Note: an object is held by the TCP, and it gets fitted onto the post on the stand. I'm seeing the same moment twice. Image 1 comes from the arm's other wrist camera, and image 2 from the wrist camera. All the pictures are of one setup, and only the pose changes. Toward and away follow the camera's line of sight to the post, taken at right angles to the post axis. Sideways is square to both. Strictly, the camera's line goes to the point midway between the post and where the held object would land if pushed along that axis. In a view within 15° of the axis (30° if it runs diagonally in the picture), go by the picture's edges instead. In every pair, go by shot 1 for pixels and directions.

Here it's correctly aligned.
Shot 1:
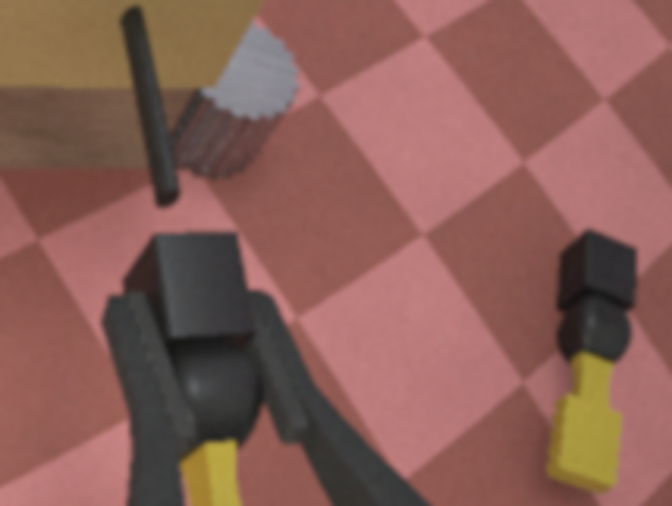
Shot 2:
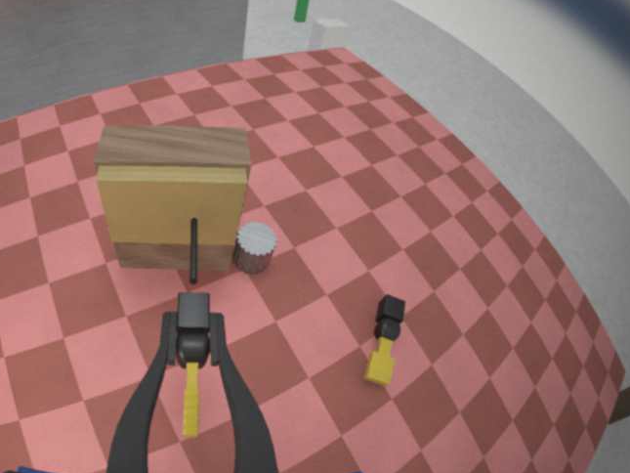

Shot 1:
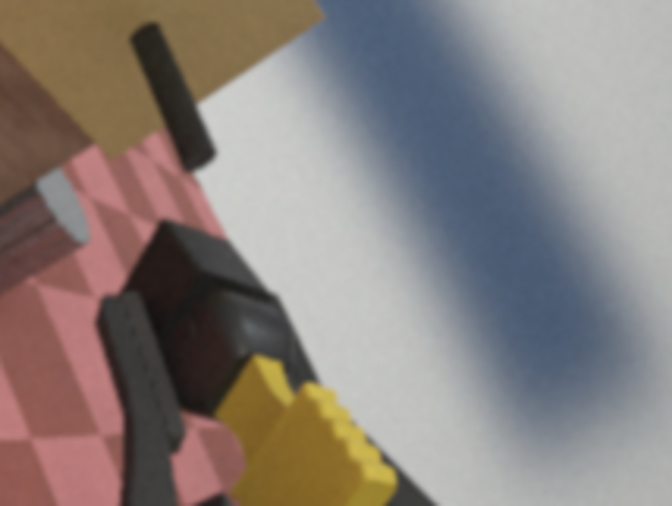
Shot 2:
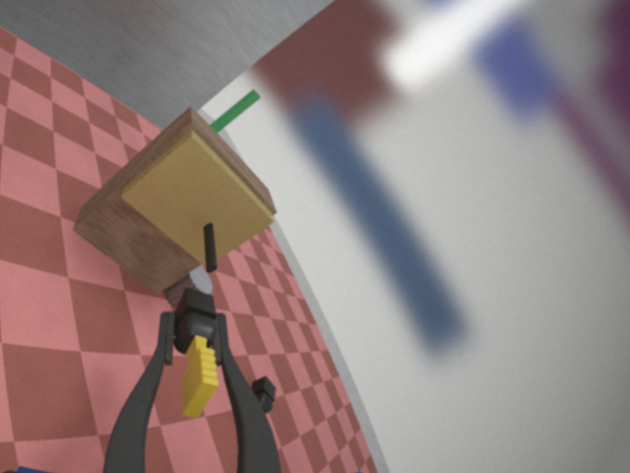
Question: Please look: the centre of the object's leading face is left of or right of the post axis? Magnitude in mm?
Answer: 9.4 mm left

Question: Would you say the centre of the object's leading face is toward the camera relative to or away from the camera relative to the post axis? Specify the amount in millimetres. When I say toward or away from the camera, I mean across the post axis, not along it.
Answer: 0.3 mm away

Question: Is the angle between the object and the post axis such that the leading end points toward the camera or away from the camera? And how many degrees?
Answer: 15 degrees away

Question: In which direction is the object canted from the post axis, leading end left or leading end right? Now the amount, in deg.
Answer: 10 degrees left
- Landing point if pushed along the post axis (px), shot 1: (140, 187)

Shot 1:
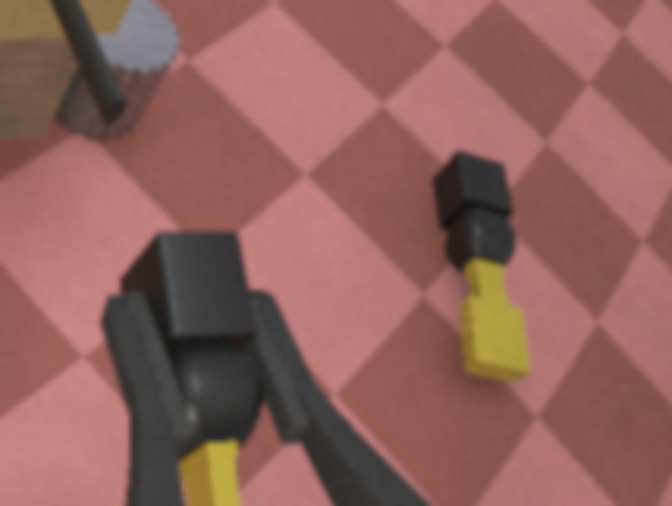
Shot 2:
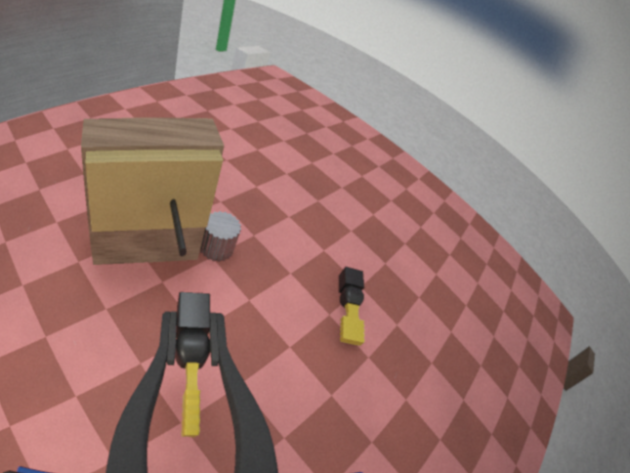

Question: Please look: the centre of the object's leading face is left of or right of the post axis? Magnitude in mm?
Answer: 0.2 mm right

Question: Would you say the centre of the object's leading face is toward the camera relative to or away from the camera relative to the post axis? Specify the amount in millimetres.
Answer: 0.0 mm

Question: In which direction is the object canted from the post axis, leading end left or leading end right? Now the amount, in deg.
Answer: 12 degrees right
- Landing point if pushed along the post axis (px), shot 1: (116, 112)

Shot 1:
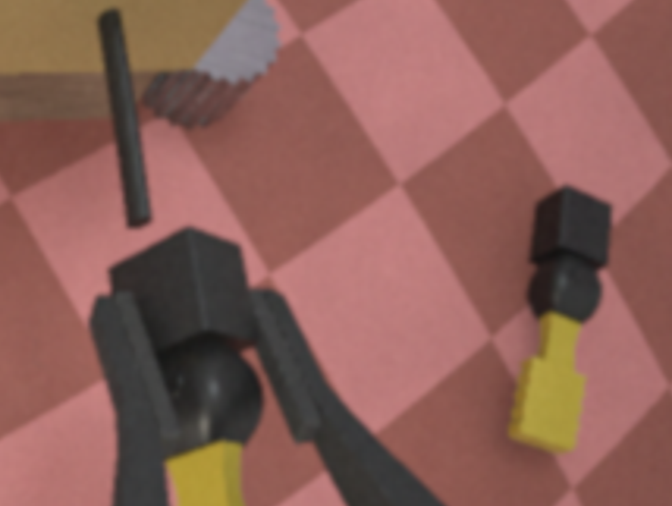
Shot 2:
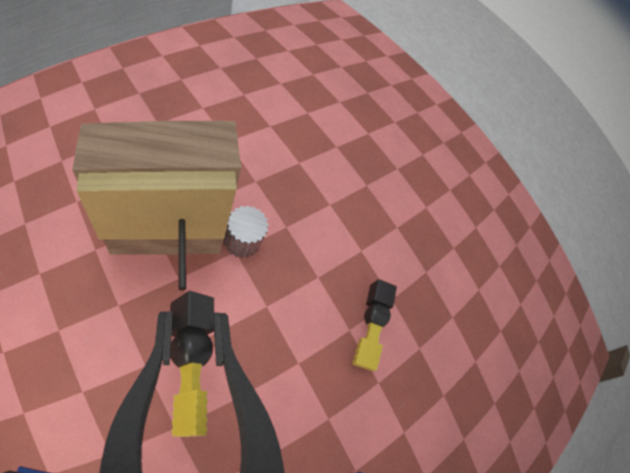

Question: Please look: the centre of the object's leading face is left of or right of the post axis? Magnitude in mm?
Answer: 4.0 mm right

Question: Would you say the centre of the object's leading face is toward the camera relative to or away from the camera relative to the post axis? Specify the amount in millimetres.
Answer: 0.1 mm toward

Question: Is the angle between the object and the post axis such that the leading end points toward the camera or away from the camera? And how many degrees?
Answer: 10 degrees away

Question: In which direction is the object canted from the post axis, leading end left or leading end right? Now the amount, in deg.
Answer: 2 degrees left
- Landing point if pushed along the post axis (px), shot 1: (169, 218)

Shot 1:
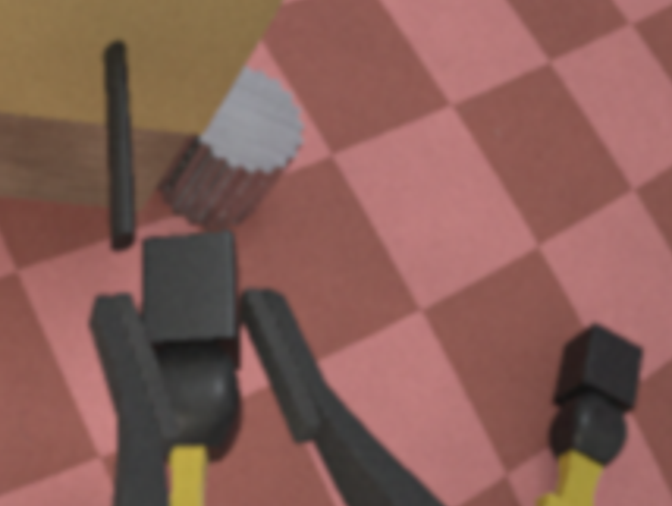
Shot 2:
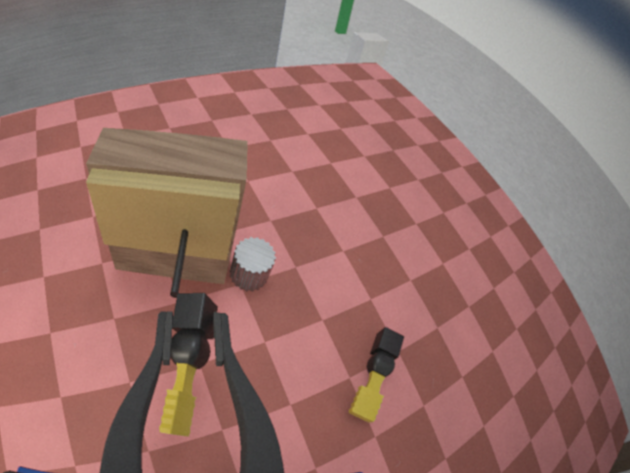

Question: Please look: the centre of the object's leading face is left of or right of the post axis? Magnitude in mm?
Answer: 9.1 mm right

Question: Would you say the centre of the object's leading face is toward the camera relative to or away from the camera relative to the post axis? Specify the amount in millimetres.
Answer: 3.4 mm away

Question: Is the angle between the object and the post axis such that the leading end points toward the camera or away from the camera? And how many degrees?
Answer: 3 degrees toward

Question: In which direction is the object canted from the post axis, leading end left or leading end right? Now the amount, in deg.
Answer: 2 degrees right
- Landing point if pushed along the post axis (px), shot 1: (192, 249)
